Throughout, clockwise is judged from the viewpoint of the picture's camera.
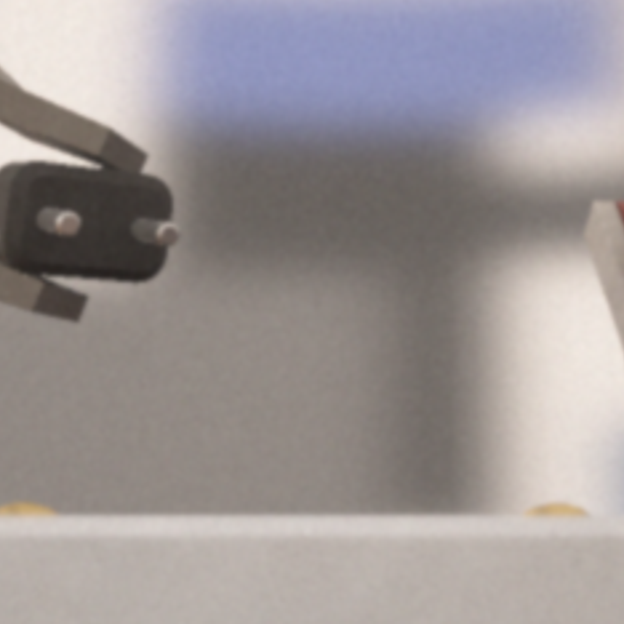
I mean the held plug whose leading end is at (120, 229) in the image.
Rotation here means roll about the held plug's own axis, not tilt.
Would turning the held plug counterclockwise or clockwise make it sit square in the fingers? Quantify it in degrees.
clockwise, 16 deg
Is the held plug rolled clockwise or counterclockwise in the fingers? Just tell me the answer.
counterclockwise
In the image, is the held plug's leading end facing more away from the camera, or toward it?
toward
